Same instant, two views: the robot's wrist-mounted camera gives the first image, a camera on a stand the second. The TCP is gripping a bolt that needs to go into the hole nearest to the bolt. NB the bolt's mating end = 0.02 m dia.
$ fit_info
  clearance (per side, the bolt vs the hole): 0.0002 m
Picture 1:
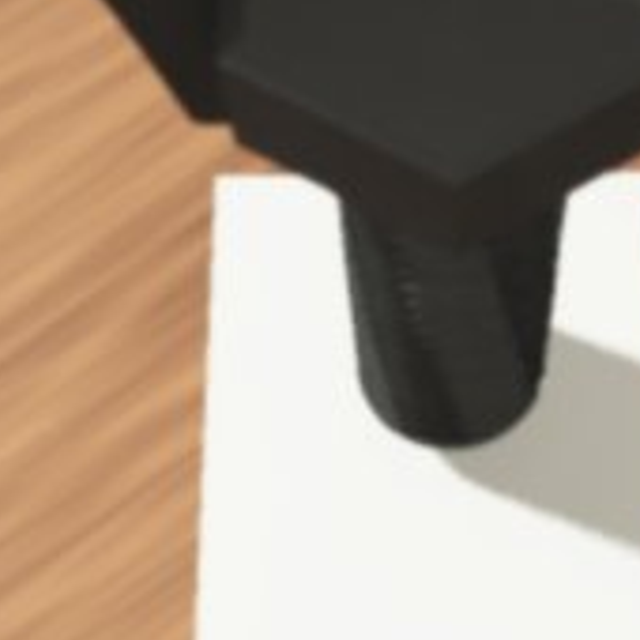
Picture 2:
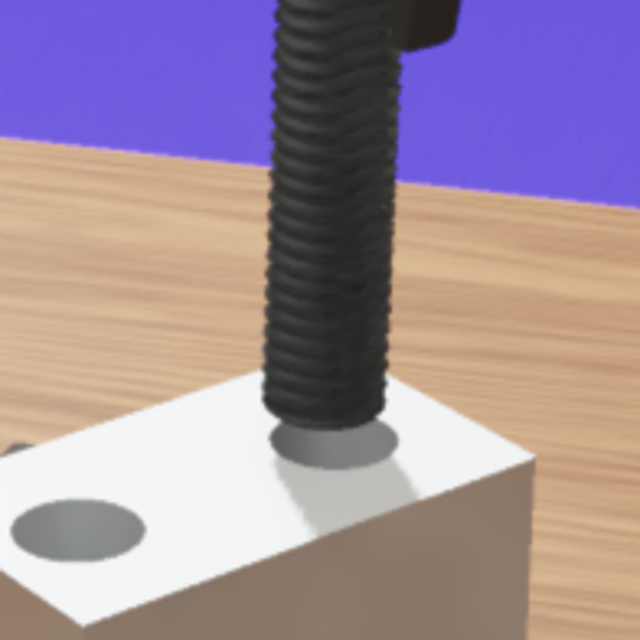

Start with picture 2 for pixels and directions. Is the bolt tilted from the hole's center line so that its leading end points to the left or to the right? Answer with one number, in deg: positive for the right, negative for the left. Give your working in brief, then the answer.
Leading end at [323, 404]
50 mm back along its center line: [335, 103]
If it were straight, that would be at [329, 103]
The difference has a component of 6.7 px to the right
At about 6.74 px/mm, that's 6.7 / 6.74 = 1.0 mm
Its tail end leans asin(1.0 / 50) = 1° that way, so its leading end points to the left
So: -1

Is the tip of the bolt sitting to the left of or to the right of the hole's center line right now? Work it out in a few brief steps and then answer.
Leading end at [323, 404], hole at [334, 439]
Gap along the axis ≈ 6.9 mm
Pushed straight in, it lands at [322, 444]
Its miss has a component of 11.3 px to the left
Scale that way ≈ 6.45 px/mm
Offset = 11.3 / 6.45 = 1.8 mm
So: Left

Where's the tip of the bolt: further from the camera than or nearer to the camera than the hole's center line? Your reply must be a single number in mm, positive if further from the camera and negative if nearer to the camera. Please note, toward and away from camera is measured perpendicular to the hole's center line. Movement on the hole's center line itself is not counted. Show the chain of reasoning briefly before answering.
Picture 2: leading end at [323, 404], hole at [334, 439]
Picture 1: leading end at [451, 360], hole at [450, 358]
Let g be the gap along the axis, d the offset away from picture 2's camera, and s the offset to the right in picture 2
s ≈ -1.8 mm
In picture 2 it looks 5.4 mm out along the axis: 0.89 g + 0.46 d = 5.4
In picture 1 it looks 0.1 mm across the axis (right is positive): -0.75 d + 0.66 s = 0.1
Solving: g = 7.0 mm, d = -1.7 mm
So: -1.7

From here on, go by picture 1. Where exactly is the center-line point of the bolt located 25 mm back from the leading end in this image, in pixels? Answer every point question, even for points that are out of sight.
[451, 272]

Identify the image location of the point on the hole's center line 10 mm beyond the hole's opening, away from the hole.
[449, 328]

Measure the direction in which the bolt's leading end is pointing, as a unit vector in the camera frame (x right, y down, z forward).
[0.00, 0.44, 0.90]

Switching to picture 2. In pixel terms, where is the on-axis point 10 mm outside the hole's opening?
[335, 381]

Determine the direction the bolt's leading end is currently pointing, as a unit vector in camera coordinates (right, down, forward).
[-0.01, 0.90, 0.43]

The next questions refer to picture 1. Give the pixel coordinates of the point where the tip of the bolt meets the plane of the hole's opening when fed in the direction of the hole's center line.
[452, 380]

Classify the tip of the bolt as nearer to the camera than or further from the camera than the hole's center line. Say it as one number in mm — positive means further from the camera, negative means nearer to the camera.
-2.4

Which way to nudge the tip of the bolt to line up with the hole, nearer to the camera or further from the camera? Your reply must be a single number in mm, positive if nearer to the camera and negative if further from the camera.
-2.4

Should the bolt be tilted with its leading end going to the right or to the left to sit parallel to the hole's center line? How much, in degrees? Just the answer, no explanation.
Right, 1 degree
